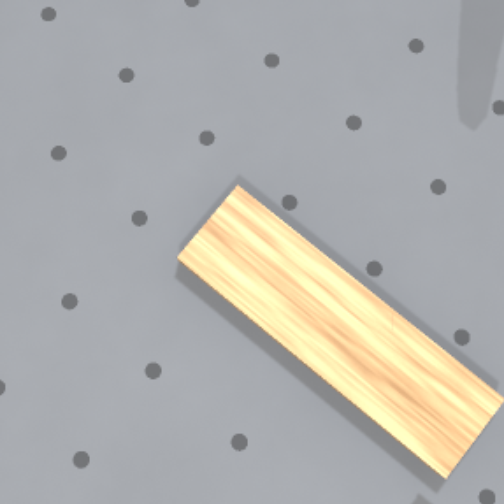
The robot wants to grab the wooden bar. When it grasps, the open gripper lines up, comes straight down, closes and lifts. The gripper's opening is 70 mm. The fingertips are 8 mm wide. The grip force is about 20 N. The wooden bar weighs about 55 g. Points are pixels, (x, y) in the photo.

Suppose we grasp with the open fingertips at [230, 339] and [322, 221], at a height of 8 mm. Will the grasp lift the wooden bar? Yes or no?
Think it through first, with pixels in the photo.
Way in: clear.
The fingers overlap it by 5 mm from their tips.
Width at the pads: 44 mm
Once gripped, the pads press on it head-on.
Weight: about 55 g
Center of mass: [336, 327], 35 mm horizontally from the middle of where it's gripped
The pads can hold that.
Answer: Yes
